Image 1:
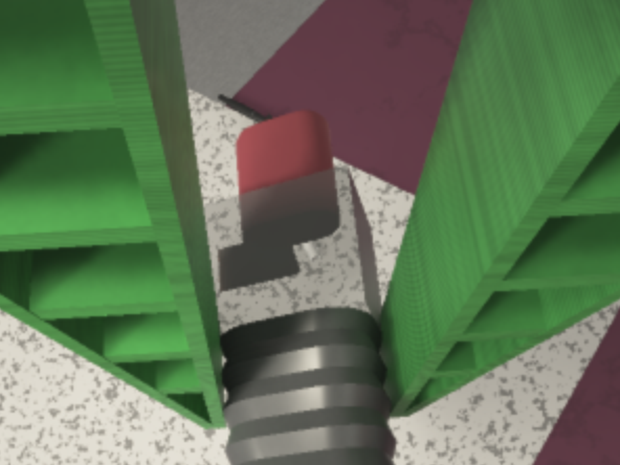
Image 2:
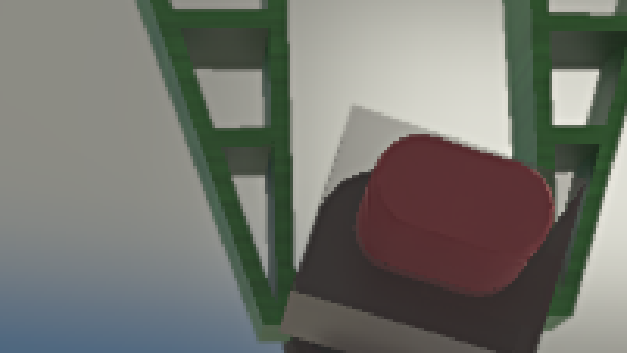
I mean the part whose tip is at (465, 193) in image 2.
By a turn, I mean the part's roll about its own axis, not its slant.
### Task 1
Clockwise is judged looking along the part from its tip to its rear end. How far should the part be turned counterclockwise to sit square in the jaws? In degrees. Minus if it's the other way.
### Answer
19

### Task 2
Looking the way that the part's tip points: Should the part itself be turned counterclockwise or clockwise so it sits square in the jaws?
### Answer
clockwise

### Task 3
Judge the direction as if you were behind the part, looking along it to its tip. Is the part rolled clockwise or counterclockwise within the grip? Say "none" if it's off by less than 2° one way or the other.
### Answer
counterclockwise
